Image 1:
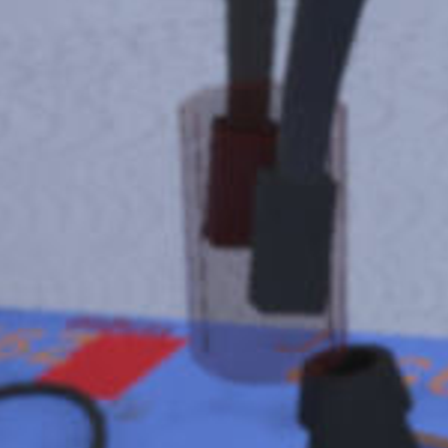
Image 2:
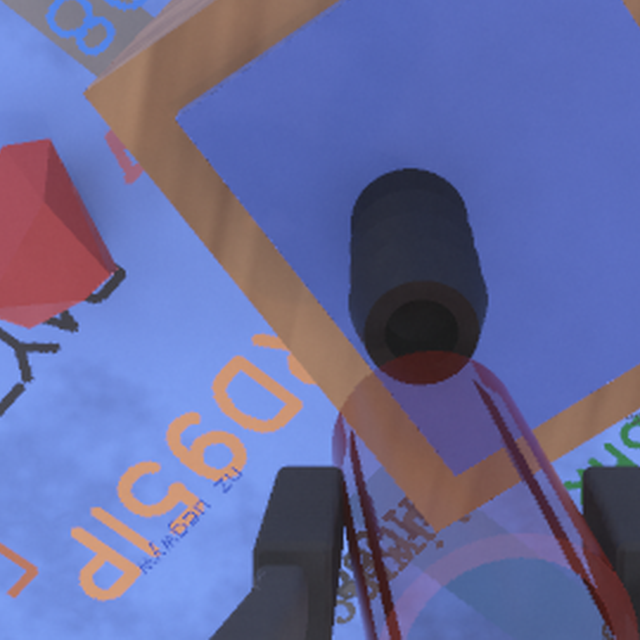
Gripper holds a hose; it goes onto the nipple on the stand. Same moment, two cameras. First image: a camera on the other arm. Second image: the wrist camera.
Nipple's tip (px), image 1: (347, 362)
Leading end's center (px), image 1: (269, 348)
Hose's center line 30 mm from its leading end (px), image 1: (263, 115)
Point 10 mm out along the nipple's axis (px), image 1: (335, 287)
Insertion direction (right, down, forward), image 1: [0.09, 0.91, 0.41]
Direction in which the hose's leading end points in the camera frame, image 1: [-0.06, 0.88, 0.48]
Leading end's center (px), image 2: (426, 441)
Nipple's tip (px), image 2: (421, 333)
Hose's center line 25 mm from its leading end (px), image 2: (488, 607)
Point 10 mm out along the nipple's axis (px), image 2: (427, 389)
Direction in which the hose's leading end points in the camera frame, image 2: [-0.16, -0.14, 0.98]
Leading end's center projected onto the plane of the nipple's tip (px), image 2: (424, 415)
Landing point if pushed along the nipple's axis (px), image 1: (274, 380)

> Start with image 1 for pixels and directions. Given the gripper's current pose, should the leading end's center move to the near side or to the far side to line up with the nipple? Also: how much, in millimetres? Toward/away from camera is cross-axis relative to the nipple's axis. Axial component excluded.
Far side, 1.9 mm

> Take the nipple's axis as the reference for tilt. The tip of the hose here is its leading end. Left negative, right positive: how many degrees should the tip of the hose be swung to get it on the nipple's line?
8°

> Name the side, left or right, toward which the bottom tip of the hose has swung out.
left

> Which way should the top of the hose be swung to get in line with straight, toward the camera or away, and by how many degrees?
Away from the camera, 6°

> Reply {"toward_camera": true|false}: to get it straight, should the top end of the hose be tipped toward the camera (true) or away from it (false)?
{"toward_camera": false}

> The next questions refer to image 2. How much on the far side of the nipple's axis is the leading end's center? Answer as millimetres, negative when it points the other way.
9.2

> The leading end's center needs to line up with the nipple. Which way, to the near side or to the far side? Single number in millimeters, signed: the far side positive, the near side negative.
-9.2

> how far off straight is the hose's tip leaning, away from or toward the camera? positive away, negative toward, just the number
+6°

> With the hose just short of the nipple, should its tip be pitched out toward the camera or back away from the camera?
Out toward the camera
